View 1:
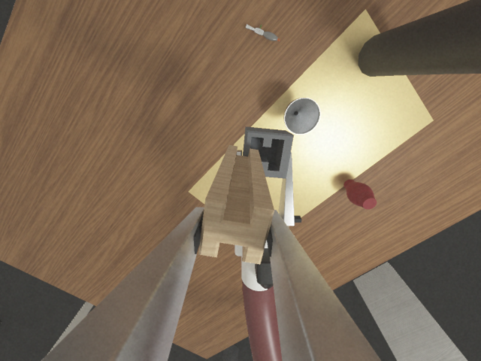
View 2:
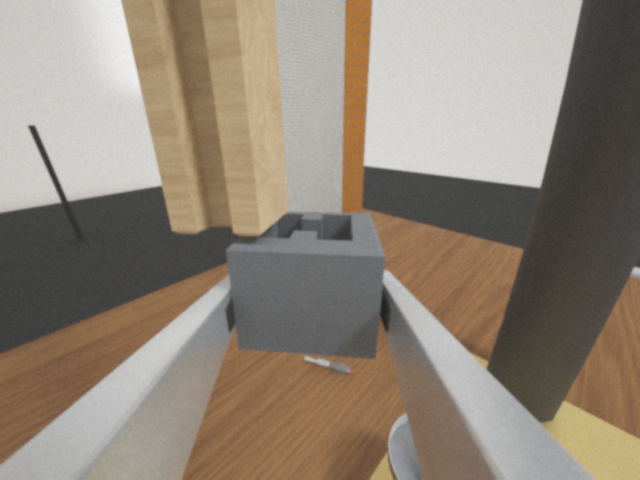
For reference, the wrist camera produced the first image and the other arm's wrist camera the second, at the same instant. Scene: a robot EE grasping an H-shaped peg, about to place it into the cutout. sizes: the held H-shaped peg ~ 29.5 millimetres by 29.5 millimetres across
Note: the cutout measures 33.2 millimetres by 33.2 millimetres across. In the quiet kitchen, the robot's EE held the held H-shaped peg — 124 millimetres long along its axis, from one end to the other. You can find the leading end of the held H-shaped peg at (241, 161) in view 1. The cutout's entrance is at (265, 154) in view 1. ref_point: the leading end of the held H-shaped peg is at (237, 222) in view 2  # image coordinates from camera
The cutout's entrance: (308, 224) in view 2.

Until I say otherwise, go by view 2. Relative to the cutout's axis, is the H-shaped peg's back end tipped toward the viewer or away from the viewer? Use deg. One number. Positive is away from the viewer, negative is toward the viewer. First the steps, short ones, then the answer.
If it were straight, the H-shaped peg would be seen about 75° from end-on
It's seen about 75° from end-on
Its back end leans 75 - 75 = 0°
So: 0
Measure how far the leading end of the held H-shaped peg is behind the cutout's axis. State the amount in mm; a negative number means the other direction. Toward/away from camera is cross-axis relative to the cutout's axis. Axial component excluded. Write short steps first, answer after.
View 2: leading end at (237, 222), cutout at (308, 224)
View 1: leading end at (241, 161), cutout at (265, 154)
Let g be the gap along the axis, d the offset away from view 2's camera, and s the offset to the right in view 2
s ≈ -25.9 mm
In view 2 it looks 0.8 mm out along the axis: 0.96 g + 0.28 d + 0.04 s = 0.8
In view 1 it looks -5.8 mm out along the axis: 0.26 g - 0.91 d + 0.31 s = -5.8
Solving: g = 2.4 mm, d = -1.8 mm
So: -1.8
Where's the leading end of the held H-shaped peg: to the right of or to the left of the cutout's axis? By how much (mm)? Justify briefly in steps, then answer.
Leading end at (237, 222), cutout at (308, 224)
Gap along the axis ≈ 2.4 mm
Pushed straight in, it lands at (238, 229)
Its miss has a component of 70.4 px to the left
Scale that way ≈ 2.72 px/mm
Offset = 70.4 / 2.72 = 25.9 mm
So: left, 25.9 mm
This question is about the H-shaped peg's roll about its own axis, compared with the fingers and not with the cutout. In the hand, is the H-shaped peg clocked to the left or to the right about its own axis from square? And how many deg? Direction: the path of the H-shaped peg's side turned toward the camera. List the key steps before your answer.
Across its leading end, its midline runs from (203, 222) to (273, 223)
Square in the fingers, that would run from (200, 223) to (275, 222)
So it's rolled about 8° to the left
So: left, 8 degrees
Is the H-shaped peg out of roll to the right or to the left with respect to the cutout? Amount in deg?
left, 5 degrees
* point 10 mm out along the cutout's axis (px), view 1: (267, 156)
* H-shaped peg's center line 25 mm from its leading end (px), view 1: (240, 168)
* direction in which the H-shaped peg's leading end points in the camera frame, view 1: [0.03, -0.35, 0.94]
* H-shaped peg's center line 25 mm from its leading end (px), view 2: (227, 149)
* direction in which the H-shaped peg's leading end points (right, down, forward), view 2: [0.03, 0.94, 0.33]
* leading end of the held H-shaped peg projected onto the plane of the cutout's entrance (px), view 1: (241, 160)
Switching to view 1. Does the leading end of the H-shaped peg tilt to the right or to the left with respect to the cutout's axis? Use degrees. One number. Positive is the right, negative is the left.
2
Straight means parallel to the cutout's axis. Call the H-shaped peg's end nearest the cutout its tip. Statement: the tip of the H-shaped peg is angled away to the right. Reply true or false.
true
